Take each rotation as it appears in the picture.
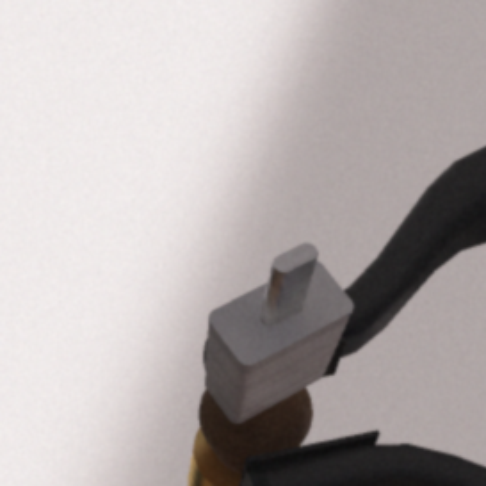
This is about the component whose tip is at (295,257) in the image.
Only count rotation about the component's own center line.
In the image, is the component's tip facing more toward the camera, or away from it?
Toward

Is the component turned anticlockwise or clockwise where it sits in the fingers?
Anticlockwise

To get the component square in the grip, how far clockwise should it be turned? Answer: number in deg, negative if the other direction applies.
18.4
